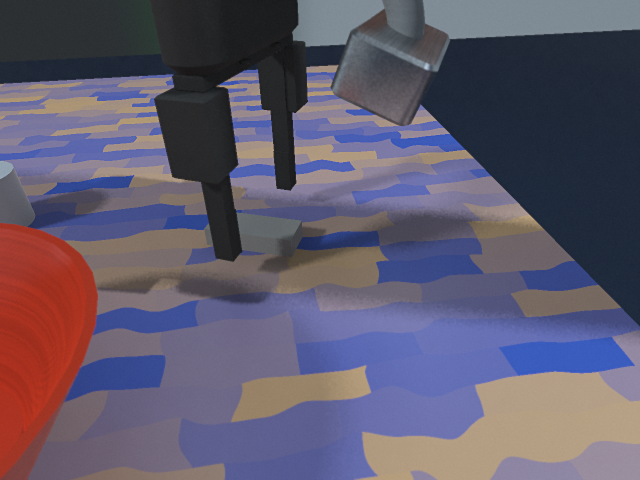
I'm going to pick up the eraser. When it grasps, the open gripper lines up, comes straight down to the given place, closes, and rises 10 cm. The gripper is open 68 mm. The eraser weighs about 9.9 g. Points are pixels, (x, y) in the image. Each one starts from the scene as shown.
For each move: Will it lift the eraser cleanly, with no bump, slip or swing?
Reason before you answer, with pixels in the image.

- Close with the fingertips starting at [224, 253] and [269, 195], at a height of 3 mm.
Way in: clear.
The fingers overlap it by 9 mm from their tips.
Width at the pads: 22 mm
Once gripped, the pads press on it about 10° from head-on.
Weight: about 9.9 g
Center of mass: [254, 232], 10 mm horizontally from the middle of where it's gripped
The pads can hold that.
Answer: Yes.

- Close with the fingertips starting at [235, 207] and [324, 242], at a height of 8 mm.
Way in: clear.
The fingers overlap it by 3 mm from their tips.
They meet a corner or a slope.
That's too steep for friction to hold.
Answer: No.

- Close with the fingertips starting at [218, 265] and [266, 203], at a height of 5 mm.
Way in: clear.
The fingers overlap it by 6 mm from their tips.
Width at the pads: 20 mm
Once gripped, the pads press on it head-on.
Weight: about 9.9 g
Center of mass: [254, 232], 6 mm horizontally from the middle of where it's gripped
The pads can hold that.
Answer: Yes.

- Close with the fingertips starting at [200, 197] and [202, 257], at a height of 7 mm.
Way in: clear.
The fingers overlap it by 4 mm from their tips.
They meet a corner or a slope.
That's too steep for friction to hold.
Answer: No.

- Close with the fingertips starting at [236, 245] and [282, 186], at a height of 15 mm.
Way in: clear.
Between the pads: nothing. They close 3 mm short of it.
Answer: No.

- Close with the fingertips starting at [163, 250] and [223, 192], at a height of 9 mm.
Way in: clear.
Between the pads: nothing. They close 7 mm to the side of it.
Answer: No.
